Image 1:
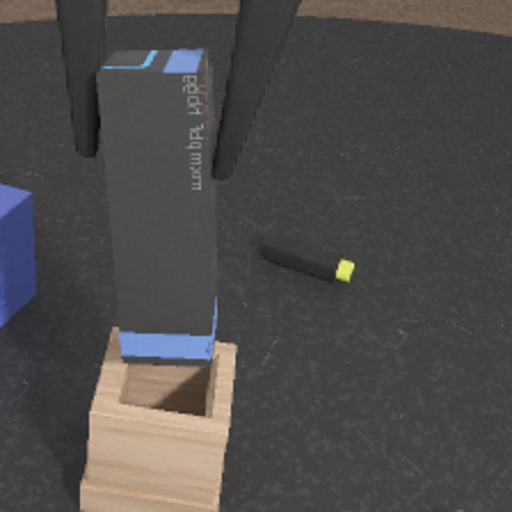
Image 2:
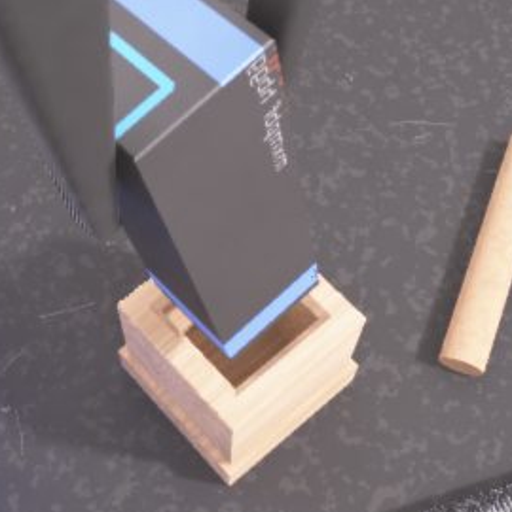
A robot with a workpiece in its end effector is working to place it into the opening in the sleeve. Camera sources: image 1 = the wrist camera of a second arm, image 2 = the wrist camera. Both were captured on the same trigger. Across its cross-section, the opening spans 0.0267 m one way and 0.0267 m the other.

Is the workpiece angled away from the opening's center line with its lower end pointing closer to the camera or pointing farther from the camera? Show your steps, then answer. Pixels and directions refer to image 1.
Lower end at (171, 342)
50 mm back along its center line: (164, 187)
If it were straight, that would be at (187, 198)
The difference has a component of 10.6 px farther from the camera
At about 1.79 px/mm, that's 10.6 / 1.79 = 5.9 mm
Its back end leans asin(5.9 / 50) = 7° that way, so its lower end points closer to the camera
=> closer

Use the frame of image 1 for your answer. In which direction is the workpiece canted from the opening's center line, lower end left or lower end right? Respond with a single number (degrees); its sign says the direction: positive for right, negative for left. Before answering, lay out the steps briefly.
Lower end at (171, 342)
50 mm back along its center line: (164, 187)
If it were straight, that would be at (187, 198)
The difference has a component of 23.7 px left
At about 3.77 px/mm, that's 23.7 / 3.77 = 6.3 mm
Its back end leans asin(6.3 / 50) = 7° that way, so its lower end points right
=> 7
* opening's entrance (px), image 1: (167, 376)
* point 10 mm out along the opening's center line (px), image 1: (170, 352)
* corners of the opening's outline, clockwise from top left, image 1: (131, 342), (212, 355), (205, 412), (118, 398)
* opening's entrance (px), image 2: (239, 311)
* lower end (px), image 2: (236, 285)
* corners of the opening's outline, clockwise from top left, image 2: (159, 306), (242, 240), (320, 315), (235, 386)
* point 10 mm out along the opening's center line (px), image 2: (240, 294)
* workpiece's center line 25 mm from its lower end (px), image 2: (217, 236)
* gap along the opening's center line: 12.8 mm
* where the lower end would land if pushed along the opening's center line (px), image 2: (235, 307)
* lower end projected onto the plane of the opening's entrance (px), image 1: (167, 373)

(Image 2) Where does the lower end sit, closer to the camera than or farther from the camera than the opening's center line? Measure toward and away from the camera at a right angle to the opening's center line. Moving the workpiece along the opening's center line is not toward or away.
farther

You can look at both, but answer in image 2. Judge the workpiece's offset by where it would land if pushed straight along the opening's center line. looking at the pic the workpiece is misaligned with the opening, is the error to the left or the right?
to the left

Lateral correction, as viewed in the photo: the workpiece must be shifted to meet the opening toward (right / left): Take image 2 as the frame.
Right
